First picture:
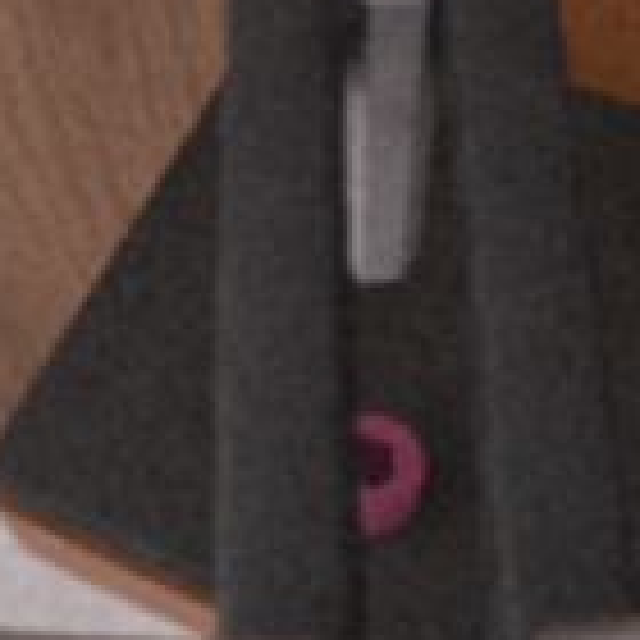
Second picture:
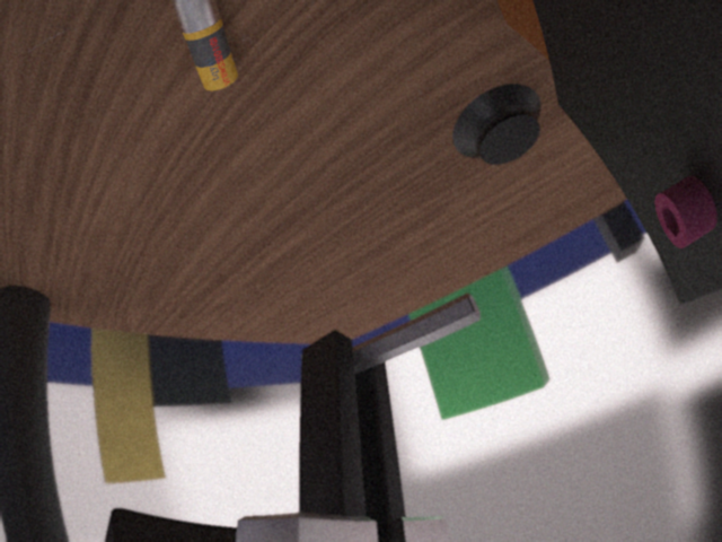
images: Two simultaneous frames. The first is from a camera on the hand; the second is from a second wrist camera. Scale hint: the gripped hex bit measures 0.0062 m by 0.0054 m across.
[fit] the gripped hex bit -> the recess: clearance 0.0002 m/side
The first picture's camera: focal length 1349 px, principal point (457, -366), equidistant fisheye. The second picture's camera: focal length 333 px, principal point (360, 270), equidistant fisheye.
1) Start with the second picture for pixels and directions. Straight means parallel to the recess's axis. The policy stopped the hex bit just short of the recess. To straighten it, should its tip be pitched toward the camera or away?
Its tip should be pitched toward the camera.
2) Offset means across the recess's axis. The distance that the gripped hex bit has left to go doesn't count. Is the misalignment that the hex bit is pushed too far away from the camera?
Yes
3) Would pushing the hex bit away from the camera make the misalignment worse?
Yes
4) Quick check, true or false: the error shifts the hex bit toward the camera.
False
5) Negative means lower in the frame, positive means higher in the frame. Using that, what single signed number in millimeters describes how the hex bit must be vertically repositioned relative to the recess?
-2.9 mm
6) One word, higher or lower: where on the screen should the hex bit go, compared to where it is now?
lower
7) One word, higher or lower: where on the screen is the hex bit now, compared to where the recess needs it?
higher
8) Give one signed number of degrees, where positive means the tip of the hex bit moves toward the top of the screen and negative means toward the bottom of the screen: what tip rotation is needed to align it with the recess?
-2
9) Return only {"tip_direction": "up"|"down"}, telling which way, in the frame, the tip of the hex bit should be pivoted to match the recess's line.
{"tip_direction": "down"}
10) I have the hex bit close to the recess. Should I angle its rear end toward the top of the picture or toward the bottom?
Top
